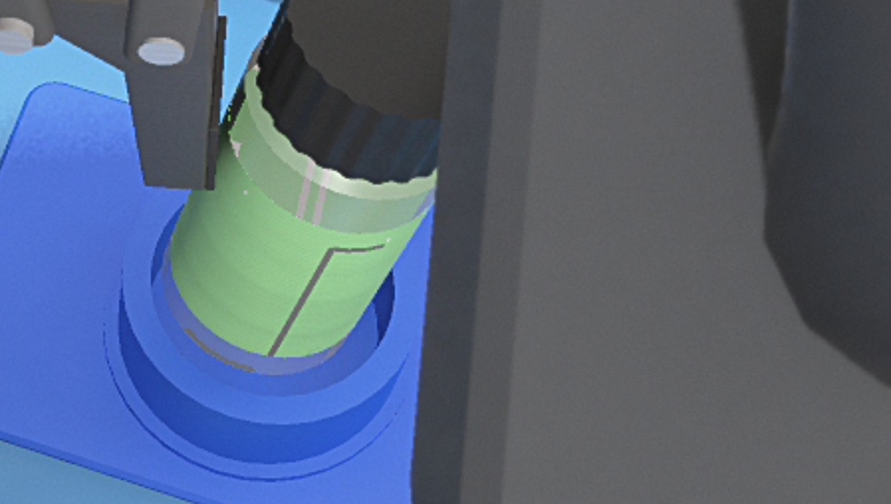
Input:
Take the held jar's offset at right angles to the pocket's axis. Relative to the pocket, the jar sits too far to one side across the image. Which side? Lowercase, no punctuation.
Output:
left
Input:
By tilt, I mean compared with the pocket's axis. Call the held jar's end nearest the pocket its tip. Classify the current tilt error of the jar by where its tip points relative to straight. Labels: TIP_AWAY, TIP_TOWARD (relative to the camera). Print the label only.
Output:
TIP_TOWARD
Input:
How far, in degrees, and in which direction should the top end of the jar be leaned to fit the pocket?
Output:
8° to the left
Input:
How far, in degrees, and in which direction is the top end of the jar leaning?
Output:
8° to the right
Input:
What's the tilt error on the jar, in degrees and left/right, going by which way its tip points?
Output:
8° left
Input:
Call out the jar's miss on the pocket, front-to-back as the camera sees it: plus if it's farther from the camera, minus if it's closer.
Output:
-4.7 mm
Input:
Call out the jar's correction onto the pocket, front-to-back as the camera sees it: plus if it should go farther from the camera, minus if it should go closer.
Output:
+4.7 mm
